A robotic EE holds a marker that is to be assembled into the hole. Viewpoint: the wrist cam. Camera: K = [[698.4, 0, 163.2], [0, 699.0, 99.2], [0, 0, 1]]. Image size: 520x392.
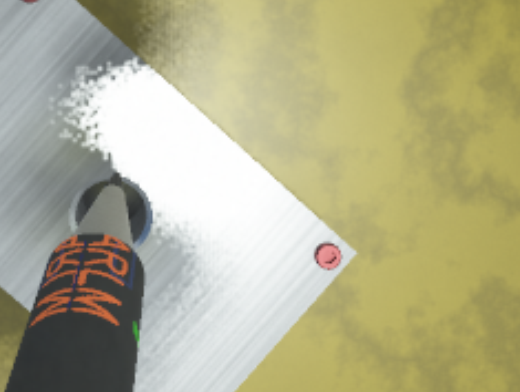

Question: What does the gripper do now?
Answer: Swing the marker's back end 5° right and 18° up in the image, pivoting on its leading end. Shift the marker 1.6 mm left and 13.2 mm down in the image. Then guide it straight in.
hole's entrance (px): [111, 216]
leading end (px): [117, 175]
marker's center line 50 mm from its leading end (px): [84, 326]
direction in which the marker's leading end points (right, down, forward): [0.03, -0.35, 0.94]
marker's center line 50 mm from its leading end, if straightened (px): [114, 225]
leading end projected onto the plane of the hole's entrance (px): [117, 163]
